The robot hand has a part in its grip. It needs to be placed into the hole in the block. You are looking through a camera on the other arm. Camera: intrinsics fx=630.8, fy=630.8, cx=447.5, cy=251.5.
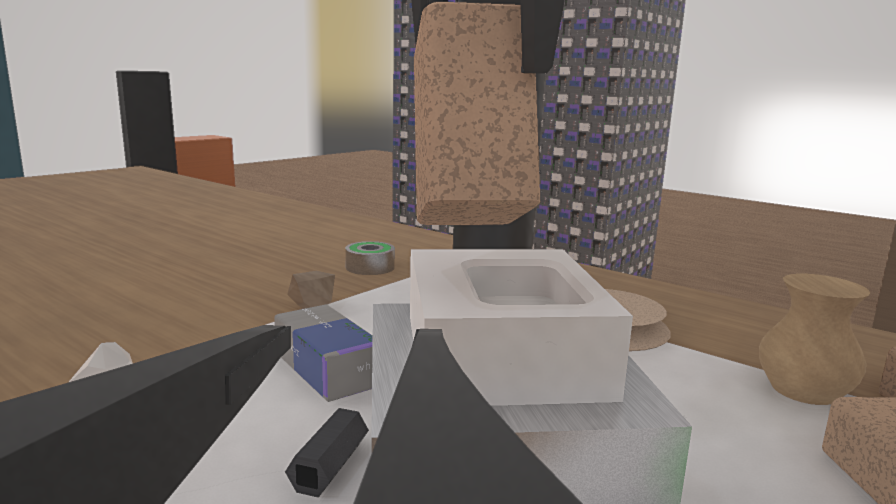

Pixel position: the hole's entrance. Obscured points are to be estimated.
(522, 279)

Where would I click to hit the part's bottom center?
(473, 215)

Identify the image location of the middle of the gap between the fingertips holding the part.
(476, 71)

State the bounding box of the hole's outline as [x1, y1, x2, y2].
[464, 260, 591, 302]

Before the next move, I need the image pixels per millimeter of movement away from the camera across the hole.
1.0

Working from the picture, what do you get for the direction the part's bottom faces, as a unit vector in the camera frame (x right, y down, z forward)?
[0.02, 1.00, -0.09]

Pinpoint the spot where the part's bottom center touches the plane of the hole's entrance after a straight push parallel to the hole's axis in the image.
(470, 289)

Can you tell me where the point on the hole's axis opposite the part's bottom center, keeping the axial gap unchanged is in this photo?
(527, 209)

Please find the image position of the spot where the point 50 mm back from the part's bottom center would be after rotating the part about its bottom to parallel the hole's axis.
(481, 30)

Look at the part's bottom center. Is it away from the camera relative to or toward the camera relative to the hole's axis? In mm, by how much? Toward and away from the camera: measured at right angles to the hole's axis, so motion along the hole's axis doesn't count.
Toward, 13.0 mm

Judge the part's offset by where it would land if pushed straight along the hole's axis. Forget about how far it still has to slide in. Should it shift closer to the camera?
No

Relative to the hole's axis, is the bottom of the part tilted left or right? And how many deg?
Right, 5 deg

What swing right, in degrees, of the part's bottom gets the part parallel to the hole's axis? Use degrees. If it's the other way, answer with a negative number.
-5

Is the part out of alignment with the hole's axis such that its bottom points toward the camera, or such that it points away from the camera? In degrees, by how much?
Toward, 21 deg

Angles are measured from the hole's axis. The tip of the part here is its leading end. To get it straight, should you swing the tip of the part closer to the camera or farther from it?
farther

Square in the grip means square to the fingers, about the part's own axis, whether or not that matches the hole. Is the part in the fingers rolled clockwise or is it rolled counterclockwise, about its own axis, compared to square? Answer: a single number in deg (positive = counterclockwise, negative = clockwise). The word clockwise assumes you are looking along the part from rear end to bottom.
-27

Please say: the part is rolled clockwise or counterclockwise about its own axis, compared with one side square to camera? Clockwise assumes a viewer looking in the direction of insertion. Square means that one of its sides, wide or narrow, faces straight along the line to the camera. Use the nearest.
Counterclockwise

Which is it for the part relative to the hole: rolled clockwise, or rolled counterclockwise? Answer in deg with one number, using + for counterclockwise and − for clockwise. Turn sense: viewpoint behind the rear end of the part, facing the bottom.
1
